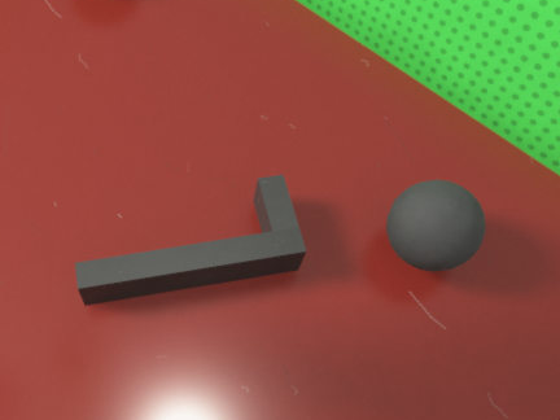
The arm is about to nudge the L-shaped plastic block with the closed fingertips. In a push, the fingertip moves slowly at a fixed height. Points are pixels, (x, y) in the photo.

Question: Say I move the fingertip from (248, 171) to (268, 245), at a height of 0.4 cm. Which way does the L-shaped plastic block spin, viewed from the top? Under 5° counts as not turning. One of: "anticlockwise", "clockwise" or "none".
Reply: clockwise
